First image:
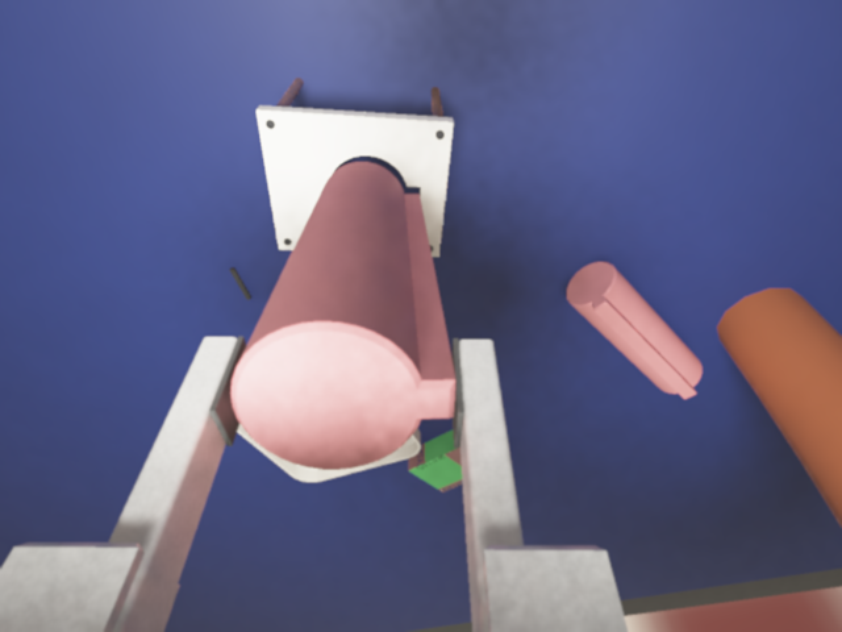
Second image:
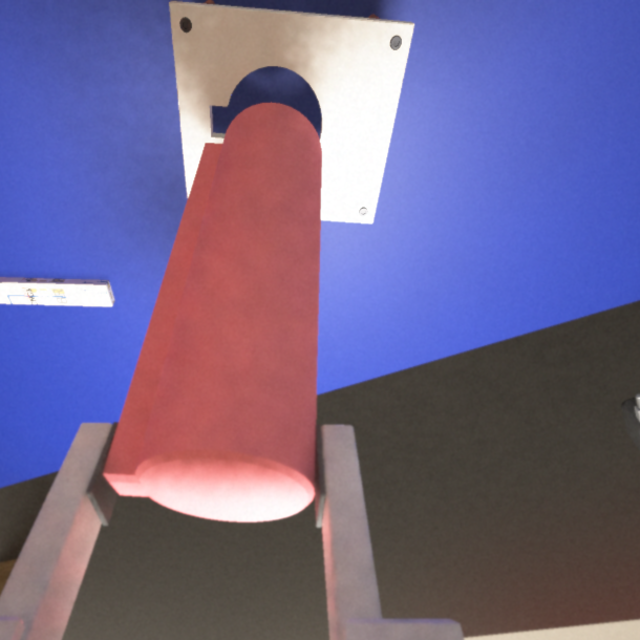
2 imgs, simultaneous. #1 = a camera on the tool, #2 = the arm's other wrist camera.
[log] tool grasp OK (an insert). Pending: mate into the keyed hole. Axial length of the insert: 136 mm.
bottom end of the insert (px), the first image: (363, 204)
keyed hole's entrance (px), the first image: (368, 194)
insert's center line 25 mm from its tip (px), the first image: (360, 222)
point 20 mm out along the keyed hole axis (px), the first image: (364, 214)
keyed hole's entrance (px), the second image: (274, 126)
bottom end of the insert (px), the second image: (272, 156)
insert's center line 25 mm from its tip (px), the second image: (267, 194)
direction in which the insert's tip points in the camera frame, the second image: [0.06, -0.84, 0.54]
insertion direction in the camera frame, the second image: [0.01, -0.72, 0.69]
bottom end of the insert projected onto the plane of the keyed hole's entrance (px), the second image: (274, 140)
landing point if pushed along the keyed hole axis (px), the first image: (367, 184)

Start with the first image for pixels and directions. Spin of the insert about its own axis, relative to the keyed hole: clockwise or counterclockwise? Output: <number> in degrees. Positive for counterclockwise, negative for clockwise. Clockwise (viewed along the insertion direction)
3

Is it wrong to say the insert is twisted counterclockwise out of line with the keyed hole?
No

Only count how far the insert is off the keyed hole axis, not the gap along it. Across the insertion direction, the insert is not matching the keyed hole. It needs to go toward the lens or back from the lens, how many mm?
Back from the lens, 5.0 mm.

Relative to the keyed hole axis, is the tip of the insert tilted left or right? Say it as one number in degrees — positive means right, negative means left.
0

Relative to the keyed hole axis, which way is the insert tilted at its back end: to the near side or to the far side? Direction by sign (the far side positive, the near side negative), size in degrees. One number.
-11

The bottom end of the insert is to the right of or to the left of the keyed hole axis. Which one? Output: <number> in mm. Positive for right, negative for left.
-1.2

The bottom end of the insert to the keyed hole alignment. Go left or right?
right

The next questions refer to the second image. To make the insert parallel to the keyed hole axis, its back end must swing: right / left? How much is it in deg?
3 deg right

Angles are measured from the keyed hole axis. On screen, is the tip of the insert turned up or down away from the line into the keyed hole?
up

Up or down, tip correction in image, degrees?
Down 11°
